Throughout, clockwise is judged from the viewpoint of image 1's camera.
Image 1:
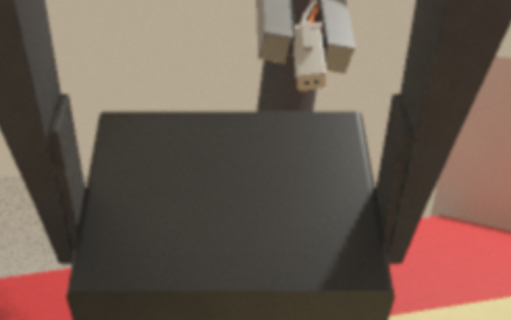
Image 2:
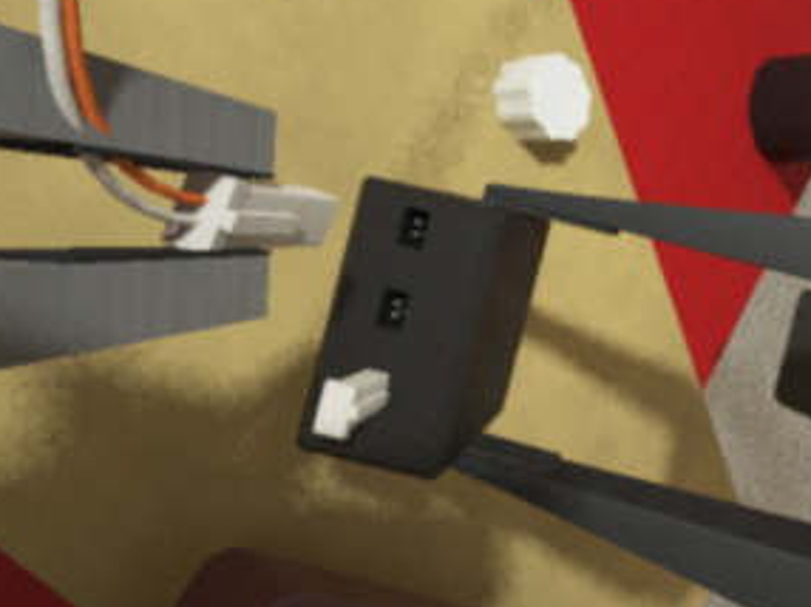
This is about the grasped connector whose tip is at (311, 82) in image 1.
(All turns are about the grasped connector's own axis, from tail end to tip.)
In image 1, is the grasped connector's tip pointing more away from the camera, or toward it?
toward
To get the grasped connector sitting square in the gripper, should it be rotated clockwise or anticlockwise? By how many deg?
clockwise, 19 degrees
